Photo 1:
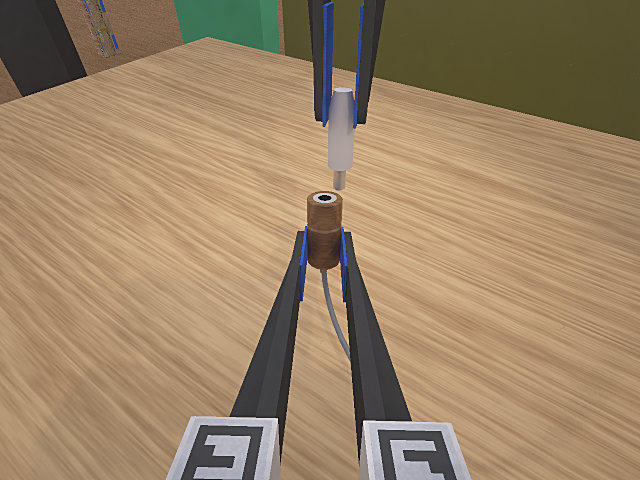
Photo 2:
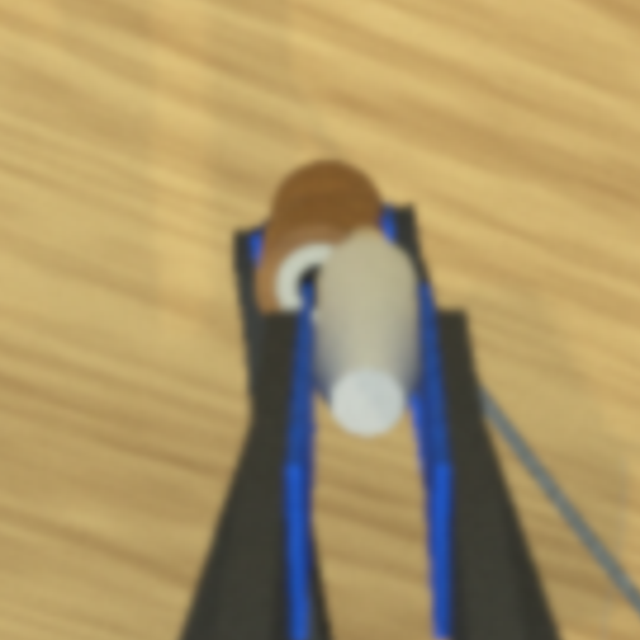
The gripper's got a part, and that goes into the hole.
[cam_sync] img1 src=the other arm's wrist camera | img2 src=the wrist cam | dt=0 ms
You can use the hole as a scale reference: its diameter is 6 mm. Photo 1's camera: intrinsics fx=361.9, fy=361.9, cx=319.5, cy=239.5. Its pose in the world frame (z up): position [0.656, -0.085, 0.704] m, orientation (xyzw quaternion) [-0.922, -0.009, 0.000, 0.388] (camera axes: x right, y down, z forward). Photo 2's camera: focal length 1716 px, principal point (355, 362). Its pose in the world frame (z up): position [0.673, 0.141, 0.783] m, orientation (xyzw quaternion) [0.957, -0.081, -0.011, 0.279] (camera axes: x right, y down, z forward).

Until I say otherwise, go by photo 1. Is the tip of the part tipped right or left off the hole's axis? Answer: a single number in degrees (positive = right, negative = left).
0
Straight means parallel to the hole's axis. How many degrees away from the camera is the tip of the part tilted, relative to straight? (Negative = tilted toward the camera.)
5°
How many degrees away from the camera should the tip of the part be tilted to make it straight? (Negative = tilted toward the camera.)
-5°
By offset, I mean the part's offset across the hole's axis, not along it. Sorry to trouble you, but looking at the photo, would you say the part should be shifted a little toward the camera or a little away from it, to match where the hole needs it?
toward
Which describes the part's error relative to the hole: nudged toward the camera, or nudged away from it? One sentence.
It's nudged away from the camera.
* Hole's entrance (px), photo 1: (324, 197)
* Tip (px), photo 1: (339, 188)
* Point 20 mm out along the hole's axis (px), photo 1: (325, 153)
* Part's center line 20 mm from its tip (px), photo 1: (340, 145)
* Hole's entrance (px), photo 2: (320, 286)
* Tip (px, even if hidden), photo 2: (366, 247)
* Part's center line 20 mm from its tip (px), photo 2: (366, 313)
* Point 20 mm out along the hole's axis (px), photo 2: (315, 341)
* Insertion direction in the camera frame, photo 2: [0.01, -0.34, 0.94]
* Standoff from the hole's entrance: 2.5 mm
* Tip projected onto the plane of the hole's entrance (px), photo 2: (366, 241)
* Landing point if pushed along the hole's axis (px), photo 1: (338, 193)
